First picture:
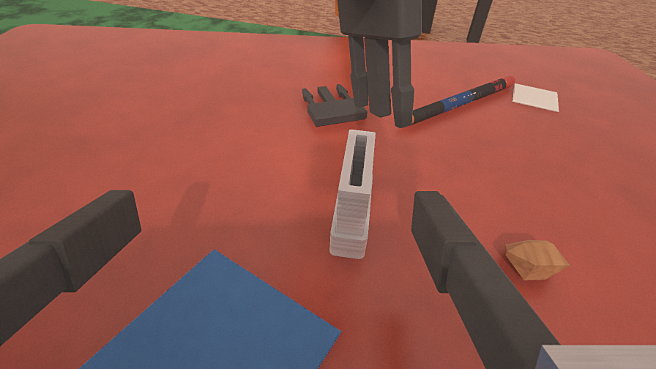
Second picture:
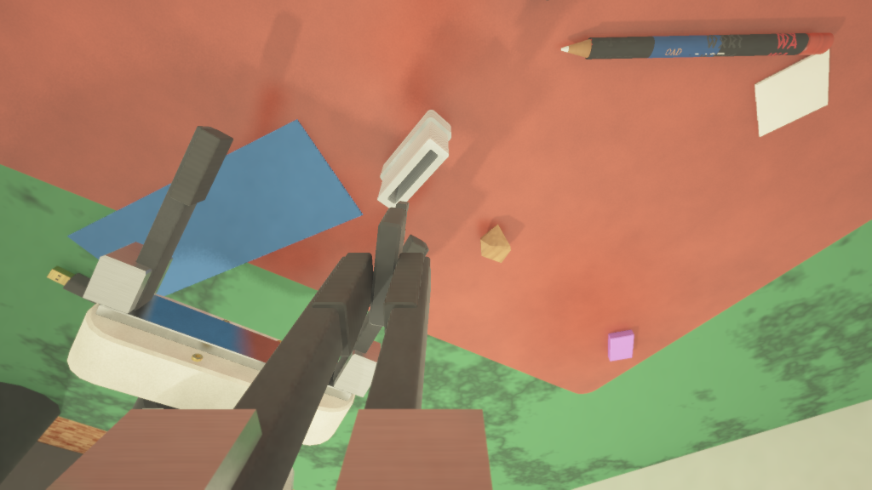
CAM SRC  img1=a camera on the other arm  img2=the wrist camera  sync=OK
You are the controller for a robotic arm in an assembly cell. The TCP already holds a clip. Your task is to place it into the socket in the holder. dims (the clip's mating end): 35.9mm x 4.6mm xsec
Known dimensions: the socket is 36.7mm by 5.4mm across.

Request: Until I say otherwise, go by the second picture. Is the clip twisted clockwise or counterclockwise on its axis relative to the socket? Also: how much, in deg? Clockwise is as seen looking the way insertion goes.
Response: 32° counterclockwise
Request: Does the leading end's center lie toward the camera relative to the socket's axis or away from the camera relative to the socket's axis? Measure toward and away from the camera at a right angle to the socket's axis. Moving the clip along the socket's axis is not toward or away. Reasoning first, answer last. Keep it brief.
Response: The second picture: leading end at [399, 234], socket at [411, 178]
The first picture: leading end at [380, 114], socket at [358, 158]
Let g be the gap along the axis, d the offset away from the second picture's camera, and s the offset to the right in the second picture
s ≈ -1.7 mm
In the second picture it looks 26.7 mm out along the axis: 0.44 g + 0.9 d + 0.01 s = 26.7
In the first picture it looks 16.2 mm out along the axis: 0.79 g - 0.53 d + 0.31 s = 16.2
Solving: g = 30.9 mm, d = 14.6 mm
=> away
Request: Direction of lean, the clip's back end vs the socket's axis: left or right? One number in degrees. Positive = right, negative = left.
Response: -4
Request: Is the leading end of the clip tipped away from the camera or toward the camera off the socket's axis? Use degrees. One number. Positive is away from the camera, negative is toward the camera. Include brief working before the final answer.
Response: If it were straight, the clip would be seen about 36° from end-on
It's seen about 20° from end-on
Its back end leans 36 - 20 = 16° toward the camera, so its leading end points away from the camera
=> 16
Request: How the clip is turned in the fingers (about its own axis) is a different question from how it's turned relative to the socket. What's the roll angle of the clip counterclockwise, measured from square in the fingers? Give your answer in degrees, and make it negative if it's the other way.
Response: -9
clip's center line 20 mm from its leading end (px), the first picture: [376, 55]
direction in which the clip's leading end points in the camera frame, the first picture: [0.12, 0.86, 0.49]
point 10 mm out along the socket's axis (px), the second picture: [410, 187]
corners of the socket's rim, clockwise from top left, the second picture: [430, 148], [438, 155], [394, 204], [386, 198]
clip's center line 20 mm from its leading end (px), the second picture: [394, 250]
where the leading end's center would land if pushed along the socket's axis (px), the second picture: [405, 201]
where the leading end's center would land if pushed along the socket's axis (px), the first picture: [370, 179]
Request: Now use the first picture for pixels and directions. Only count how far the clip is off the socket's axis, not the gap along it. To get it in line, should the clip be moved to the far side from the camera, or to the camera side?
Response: To the far side from the camera, 13.2 mm.
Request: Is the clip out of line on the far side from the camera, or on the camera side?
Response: On the camera side, 13.2 mm.
